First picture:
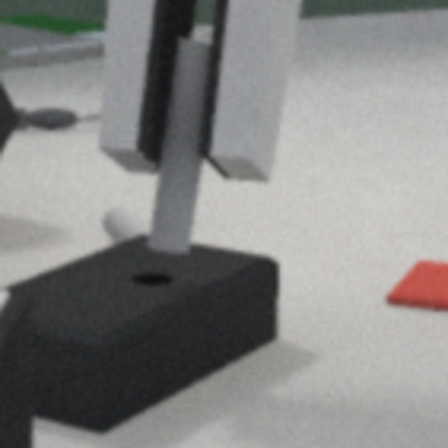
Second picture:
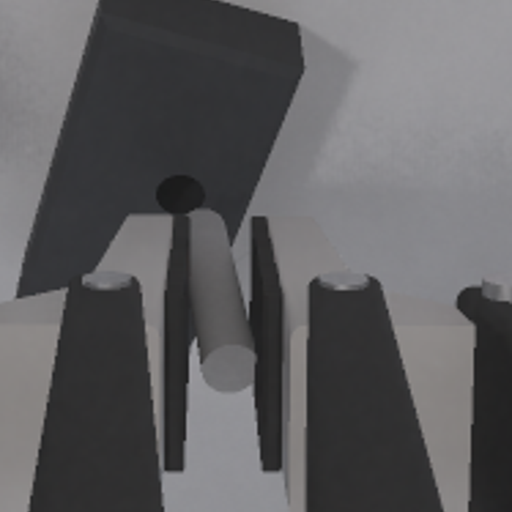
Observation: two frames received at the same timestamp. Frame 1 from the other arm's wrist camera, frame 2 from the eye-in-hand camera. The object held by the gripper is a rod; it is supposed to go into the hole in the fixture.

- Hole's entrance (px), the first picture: (152, 279)
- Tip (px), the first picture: (168, 248)
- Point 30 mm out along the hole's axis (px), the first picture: (154, 97)
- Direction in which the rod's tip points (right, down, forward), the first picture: [-0.16, 0.98, 0.11]
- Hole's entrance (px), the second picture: (180, 195)
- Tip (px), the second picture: (201, 229)
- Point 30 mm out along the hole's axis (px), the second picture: (175, 337)
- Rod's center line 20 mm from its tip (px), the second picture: (217, 306)
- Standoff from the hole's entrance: 6 mm
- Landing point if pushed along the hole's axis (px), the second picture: (201, 205)
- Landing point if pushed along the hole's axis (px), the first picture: (167, 283)
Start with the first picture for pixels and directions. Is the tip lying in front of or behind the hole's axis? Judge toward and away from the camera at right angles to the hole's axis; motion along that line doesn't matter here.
In front
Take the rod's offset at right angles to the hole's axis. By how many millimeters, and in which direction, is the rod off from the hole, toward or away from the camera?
3 mm toward the camera
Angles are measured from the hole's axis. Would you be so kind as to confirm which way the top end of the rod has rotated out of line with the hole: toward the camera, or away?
Away
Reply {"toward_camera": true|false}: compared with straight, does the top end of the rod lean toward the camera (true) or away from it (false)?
{"toward_camera": false}
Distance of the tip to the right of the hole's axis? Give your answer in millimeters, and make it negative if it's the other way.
3
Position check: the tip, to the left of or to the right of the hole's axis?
Right
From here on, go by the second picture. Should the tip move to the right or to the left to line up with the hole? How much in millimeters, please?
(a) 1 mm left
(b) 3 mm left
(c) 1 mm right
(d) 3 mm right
b
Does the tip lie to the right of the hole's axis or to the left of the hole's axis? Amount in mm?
3 mm right
